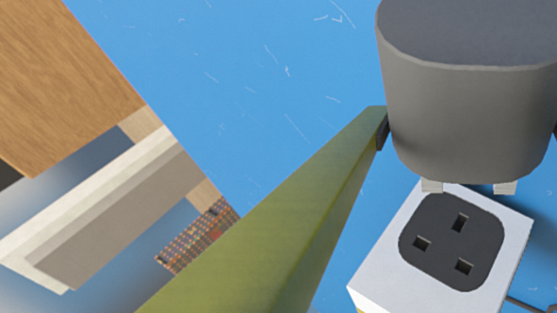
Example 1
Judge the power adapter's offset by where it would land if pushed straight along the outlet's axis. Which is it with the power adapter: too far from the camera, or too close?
Too close to the camera, 6.8 mm.

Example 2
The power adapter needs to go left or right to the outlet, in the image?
Left

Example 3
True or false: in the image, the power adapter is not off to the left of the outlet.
True

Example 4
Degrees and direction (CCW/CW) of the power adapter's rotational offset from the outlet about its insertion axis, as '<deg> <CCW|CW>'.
27 CCW

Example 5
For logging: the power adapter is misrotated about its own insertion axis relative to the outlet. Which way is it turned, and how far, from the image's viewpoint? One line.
counterclockwise 27 degrees

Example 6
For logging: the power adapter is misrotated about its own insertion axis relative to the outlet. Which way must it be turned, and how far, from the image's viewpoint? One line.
clockwise 27 degrees
